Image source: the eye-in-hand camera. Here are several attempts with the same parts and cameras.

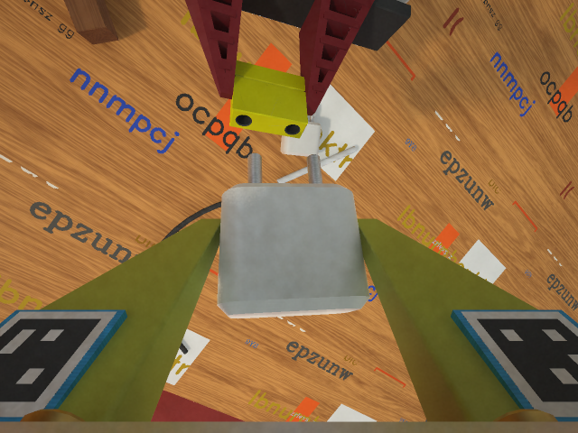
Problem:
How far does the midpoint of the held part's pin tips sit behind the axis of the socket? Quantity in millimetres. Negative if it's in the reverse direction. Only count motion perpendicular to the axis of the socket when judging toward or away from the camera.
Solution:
-8.3
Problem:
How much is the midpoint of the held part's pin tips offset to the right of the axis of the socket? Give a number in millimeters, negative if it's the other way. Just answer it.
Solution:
5.2
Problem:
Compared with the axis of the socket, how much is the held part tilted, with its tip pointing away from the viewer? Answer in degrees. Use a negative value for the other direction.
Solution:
0
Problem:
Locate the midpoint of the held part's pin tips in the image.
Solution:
(284, 156)
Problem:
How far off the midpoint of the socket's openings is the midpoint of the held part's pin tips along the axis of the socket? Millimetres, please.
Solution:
20.0 mm

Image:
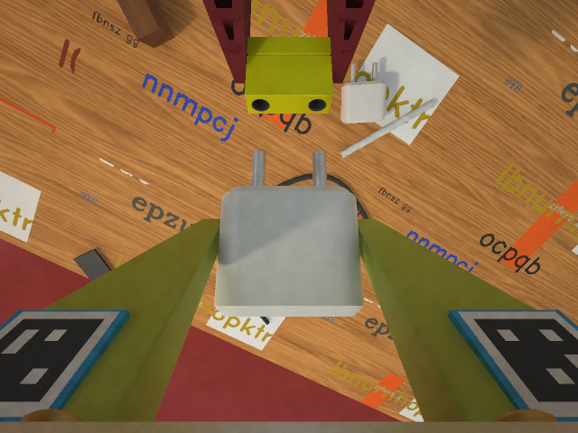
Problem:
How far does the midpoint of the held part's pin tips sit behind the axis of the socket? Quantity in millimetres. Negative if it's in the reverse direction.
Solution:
0.0
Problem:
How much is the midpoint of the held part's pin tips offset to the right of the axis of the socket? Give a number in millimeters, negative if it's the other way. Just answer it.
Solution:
0.0
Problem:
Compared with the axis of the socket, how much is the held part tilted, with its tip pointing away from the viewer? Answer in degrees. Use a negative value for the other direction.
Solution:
0
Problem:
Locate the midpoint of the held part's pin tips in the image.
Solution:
(288, 152)
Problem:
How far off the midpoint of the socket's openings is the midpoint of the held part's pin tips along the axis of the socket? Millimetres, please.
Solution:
17.9 mm

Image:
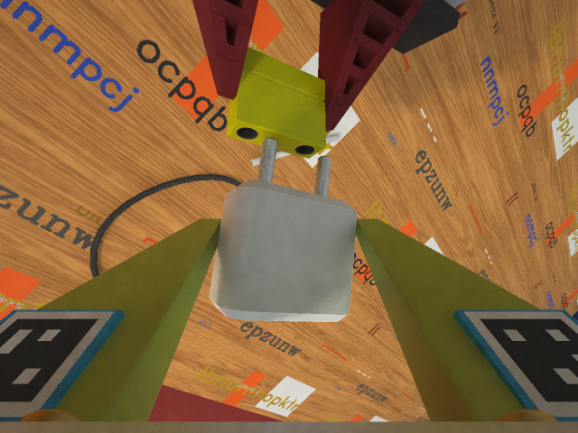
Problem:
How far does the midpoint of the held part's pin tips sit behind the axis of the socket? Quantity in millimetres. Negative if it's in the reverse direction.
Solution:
2.5
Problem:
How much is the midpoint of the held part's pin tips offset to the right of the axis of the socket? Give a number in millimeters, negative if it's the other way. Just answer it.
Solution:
6.5
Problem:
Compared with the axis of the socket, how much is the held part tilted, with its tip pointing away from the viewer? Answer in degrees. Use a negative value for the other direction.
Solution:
-6
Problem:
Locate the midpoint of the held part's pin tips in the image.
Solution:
(298, 149)
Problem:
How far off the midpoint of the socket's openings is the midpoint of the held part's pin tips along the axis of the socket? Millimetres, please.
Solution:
0.8 mm

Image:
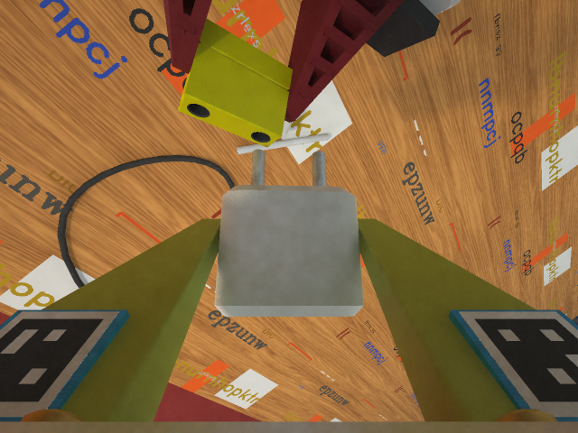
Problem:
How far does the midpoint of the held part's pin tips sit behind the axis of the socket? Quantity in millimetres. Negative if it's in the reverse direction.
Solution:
6.0
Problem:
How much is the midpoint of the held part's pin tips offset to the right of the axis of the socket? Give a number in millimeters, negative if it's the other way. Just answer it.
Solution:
18.4
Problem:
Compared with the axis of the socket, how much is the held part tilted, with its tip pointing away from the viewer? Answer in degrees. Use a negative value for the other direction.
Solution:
4
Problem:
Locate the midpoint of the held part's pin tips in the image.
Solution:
(288, 152)
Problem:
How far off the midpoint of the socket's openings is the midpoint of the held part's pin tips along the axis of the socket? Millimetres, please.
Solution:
1.7 mm

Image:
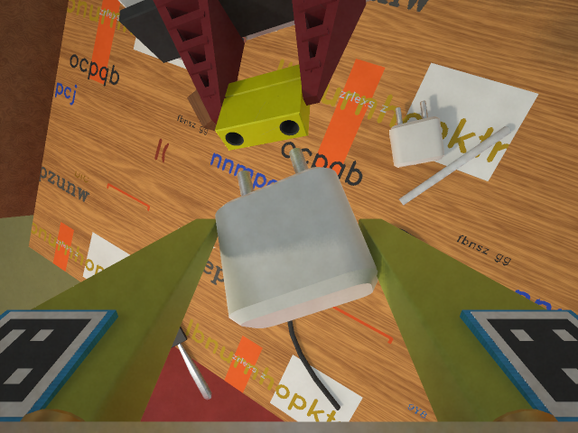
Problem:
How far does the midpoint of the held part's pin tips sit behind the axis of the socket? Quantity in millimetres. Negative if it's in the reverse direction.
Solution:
7.5
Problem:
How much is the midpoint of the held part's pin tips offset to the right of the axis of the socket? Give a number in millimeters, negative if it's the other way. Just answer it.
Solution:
4.0
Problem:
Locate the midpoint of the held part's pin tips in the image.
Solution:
(268, 162)
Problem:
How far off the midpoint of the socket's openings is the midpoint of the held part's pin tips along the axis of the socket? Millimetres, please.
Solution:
4.7 mm

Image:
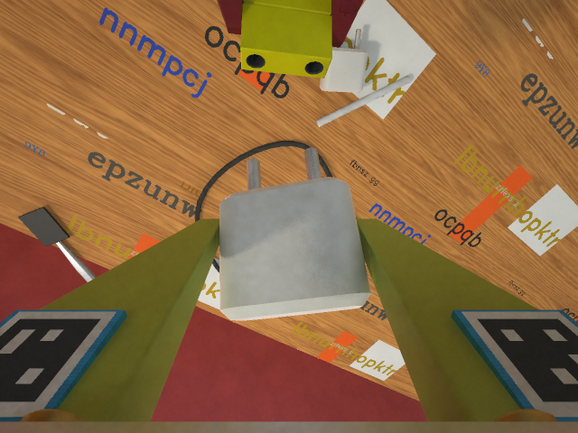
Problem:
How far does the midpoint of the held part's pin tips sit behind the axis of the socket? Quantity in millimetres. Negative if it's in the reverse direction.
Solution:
5.8
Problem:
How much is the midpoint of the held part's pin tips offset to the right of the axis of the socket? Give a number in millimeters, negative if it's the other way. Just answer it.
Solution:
-0.6
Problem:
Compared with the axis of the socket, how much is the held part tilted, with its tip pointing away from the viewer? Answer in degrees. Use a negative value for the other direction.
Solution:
12
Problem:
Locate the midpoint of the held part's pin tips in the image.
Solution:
(281, 156)
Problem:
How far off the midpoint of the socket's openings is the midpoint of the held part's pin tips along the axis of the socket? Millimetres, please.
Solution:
28.8 mm

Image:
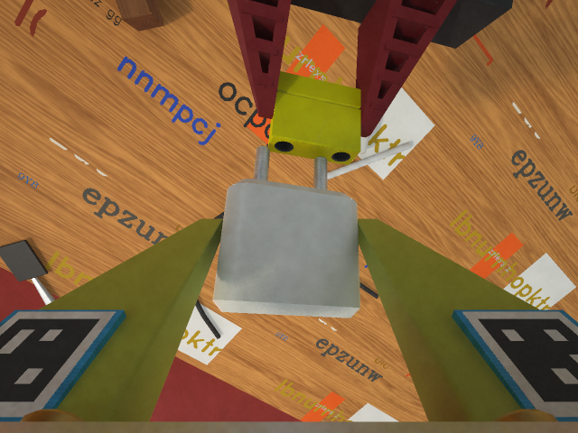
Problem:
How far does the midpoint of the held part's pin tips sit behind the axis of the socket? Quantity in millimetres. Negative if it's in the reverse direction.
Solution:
-0.1
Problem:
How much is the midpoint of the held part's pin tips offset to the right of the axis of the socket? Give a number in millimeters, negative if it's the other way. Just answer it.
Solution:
-6.4
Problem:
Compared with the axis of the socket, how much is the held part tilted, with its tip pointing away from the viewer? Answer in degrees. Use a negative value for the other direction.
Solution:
1
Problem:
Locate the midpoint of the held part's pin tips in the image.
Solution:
(292, 154)
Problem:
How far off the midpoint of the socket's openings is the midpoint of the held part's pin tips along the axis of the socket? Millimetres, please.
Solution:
1.3 mm

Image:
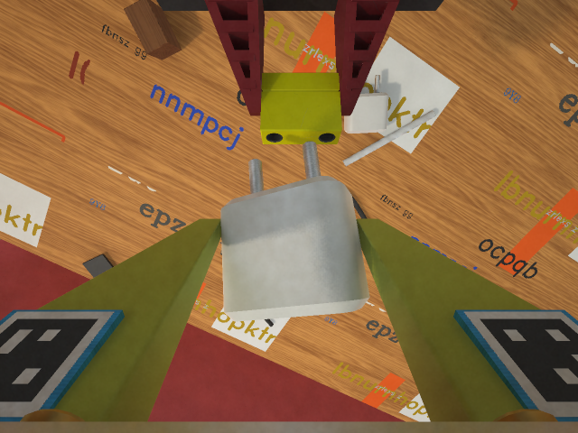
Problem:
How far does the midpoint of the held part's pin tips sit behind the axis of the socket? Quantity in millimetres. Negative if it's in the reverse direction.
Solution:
-9.9
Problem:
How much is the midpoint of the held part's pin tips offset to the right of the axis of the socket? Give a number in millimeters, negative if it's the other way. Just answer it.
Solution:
-6.7
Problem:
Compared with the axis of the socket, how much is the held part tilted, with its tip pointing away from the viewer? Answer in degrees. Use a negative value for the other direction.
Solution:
0
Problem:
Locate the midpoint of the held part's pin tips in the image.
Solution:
(280, 152)
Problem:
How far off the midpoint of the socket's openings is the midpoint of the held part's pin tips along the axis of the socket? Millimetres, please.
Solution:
11.6 mm
